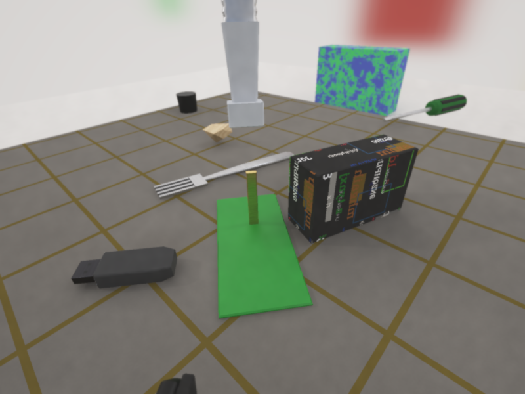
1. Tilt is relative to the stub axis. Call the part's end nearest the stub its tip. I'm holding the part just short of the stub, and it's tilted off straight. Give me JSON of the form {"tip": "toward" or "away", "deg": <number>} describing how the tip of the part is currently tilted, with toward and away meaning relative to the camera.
{"tip": "toward", "deg": 7}

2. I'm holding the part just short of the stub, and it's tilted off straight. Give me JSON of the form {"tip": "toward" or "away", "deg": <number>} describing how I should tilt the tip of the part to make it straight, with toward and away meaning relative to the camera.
{"tip": "away", "deg": 7}

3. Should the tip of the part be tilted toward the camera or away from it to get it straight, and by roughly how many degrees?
Away from the camera, 7°

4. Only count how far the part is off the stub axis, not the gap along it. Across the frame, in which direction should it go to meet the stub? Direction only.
right
